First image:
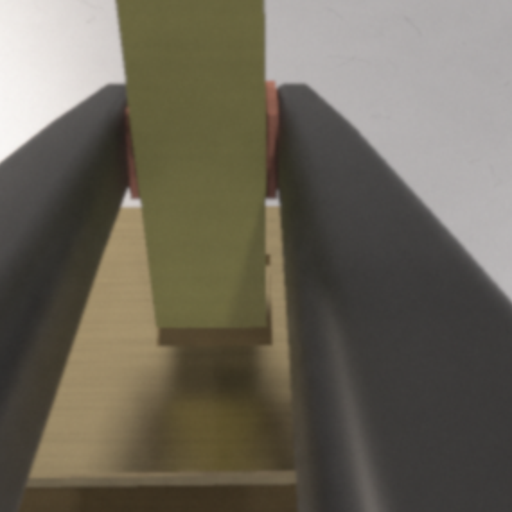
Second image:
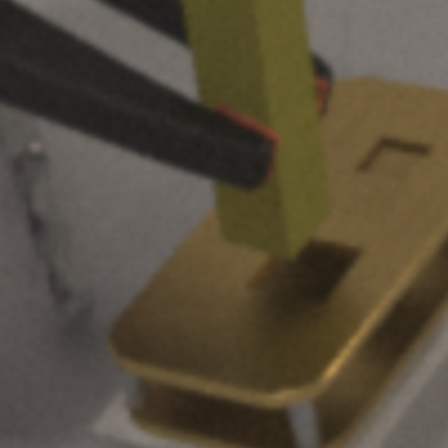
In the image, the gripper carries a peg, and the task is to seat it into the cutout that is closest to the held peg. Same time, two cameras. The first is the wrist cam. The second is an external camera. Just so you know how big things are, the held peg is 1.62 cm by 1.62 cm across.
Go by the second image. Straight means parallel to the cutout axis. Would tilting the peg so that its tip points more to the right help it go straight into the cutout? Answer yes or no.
yes
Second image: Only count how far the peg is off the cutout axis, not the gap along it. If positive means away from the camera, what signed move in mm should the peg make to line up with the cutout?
-2.9 mm
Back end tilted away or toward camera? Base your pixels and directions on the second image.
toward
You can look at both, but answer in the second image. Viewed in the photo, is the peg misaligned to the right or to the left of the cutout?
Left
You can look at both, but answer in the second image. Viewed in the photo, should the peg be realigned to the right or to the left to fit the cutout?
Right
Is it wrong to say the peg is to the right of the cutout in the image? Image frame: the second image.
Yes
